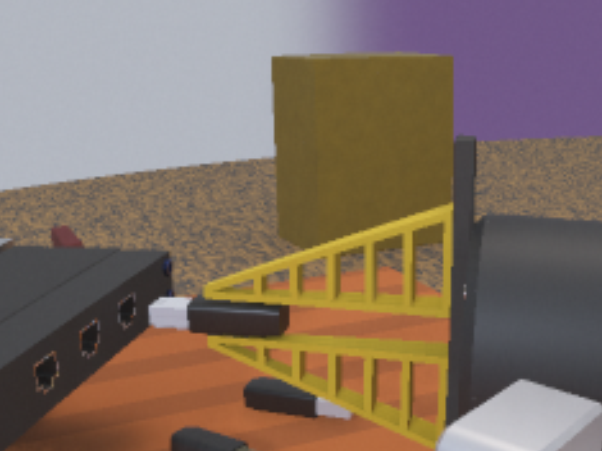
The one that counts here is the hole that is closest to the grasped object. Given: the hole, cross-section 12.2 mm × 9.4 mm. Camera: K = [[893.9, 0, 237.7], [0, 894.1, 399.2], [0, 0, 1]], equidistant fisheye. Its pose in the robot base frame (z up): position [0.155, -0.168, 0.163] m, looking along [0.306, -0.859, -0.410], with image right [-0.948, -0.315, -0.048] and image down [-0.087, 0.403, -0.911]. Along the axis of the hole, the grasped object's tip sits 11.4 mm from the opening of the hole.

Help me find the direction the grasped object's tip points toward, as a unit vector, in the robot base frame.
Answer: [1.00, 0.00, 0.00]
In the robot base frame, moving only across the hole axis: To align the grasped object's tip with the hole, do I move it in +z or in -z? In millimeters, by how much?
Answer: -z, 0.2 mm
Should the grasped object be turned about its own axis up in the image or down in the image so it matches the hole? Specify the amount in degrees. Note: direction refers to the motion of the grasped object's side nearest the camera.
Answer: Can't tell exactly from this view: probably between 15.0° up and 22.0° down. I'd look again from closer, or from another side.
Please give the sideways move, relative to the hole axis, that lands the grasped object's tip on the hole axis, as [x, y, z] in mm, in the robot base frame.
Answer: [0.0, -0.2, -0.2]
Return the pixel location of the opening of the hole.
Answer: [126, 309]
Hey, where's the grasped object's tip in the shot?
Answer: [155, 310]
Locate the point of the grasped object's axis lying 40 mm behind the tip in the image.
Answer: [262, 316]
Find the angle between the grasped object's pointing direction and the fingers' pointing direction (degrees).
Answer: 0.3°
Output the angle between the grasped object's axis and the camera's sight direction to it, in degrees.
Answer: 66.2°
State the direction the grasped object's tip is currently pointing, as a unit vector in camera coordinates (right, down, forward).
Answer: [-0.95, -0.09, 0.31]
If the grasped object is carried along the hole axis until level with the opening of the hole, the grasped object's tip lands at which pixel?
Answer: [126, 308]
